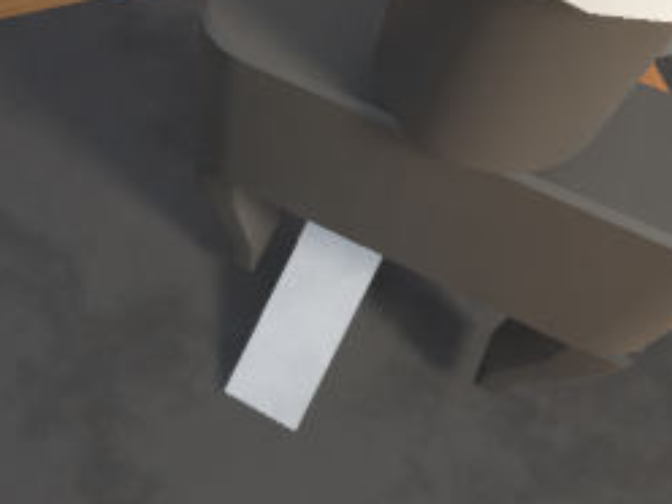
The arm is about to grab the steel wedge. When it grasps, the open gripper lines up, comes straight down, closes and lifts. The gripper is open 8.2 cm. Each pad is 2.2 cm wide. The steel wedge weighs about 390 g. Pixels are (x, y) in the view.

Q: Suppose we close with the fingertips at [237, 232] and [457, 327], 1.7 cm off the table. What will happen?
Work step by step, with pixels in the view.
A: Way in: clear.
The fingers overlap it by 2.3 cm from their tips.
Width at the pads: 2.6 cm
Once gripped, the pads press on it head-on.
Weight: about 390 g
Center of mass: [326, 280], 0.4 cm horizontally from the middle of where it's gripped
The pads can hold that.
Answer: It's held firmly, and lifts cleanly.
